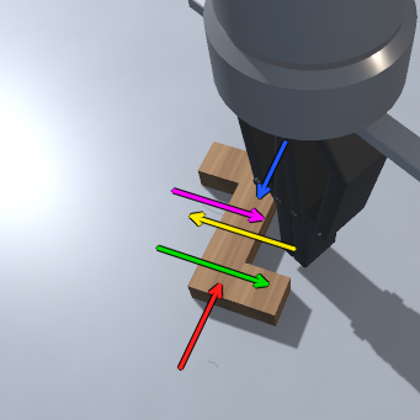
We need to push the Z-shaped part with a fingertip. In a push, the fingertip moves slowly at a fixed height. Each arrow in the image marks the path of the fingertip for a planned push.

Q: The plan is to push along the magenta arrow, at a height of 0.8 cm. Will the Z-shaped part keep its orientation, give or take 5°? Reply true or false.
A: false
